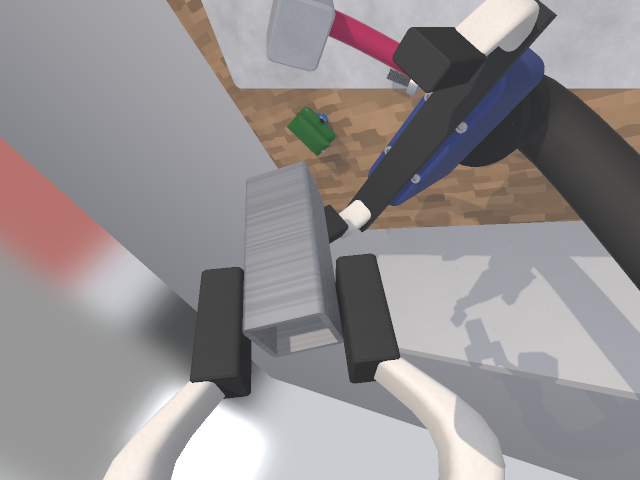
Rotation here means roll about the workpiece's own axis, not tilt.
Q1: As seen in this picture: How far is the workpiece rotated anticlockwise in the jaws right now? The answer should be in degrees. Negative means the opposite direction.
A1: 16
